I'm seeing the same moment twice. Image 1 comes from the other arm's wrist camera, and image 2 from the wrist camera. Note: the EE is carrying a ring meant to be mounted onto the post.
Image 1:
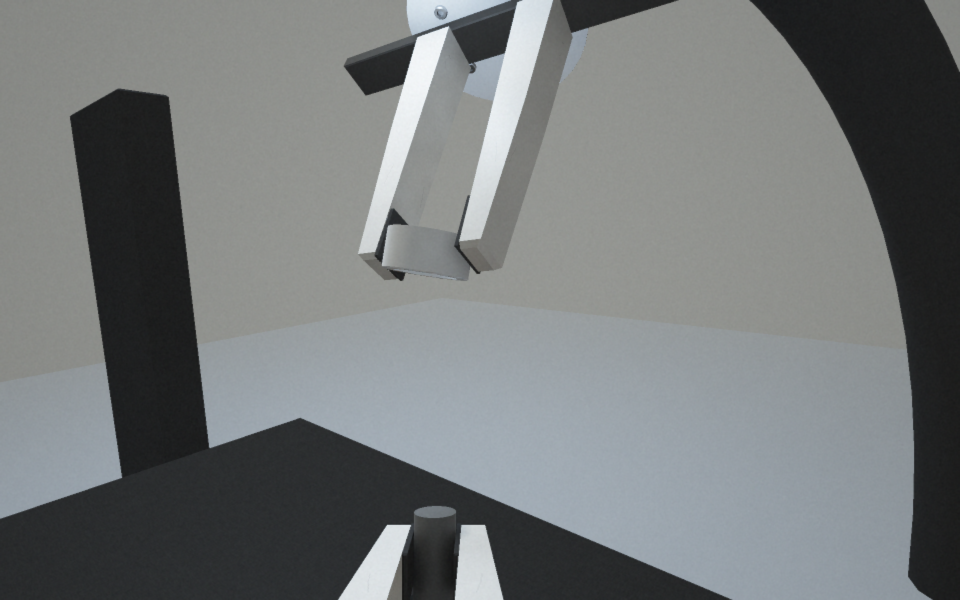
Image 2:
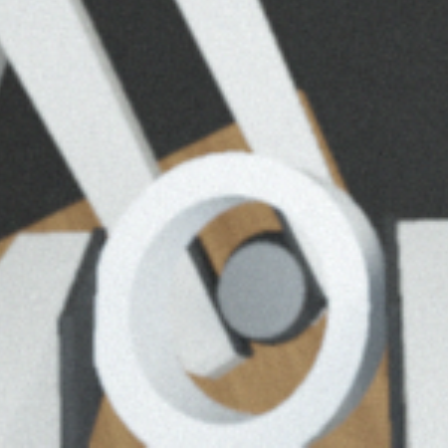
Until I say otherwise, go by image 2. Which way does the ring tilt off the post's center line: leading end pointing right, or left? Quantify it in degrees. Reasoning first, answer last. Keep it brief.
Leading end at (261, 304)
10 mm back along its center line: (232, 306)
If it were straight, that would be at (253, 307)
The difference has a component of 21.1 px left
At about 11.61 px/mm, that's 21.1 / 11.61 = 1.8 mm
Its rear end leans asin(1.8 / 10) = 10° that way, so its leading end points right
Final answer: right, 10 degrees

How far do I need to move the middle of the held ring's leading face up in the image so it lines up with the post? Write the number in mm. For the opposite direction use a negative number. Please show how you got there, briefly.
Leading end at (261, 304), post at (261, 290)
Gap along the axis ≈ 63.7 mm
Pushed straight on, it lands at (294, 291)
Its miss has a component of 0.8 px down in the image
Scale that way ≈ 8.57 px/mm
Offset = 0.8 / 8.57 = 0.1 mm
Final answer: 0.1

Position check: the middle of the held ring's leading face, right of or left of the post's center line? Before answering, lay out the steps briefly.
Leading end at (261, 304), post at (261, 290)
Gap along the axis ≈ 63.7 mm
Pushed straight on, it lands at (294, 291)
Its miss has a component of 33.0 px right
Scale that way ≈ 7.76 px/mm
Offset = 33.0 / 7.76 = 4.3 mm
Final answer: right
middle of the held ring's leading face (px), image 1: (425, 274)
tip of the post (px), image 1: (435, 511)
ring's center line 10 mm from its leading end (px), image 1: (430, 239)
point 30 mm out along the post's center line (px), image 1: (436, 396)
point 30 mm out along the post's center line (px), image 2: (243, 295)
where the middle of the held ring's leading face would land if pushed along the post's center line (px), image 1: (422, 509)
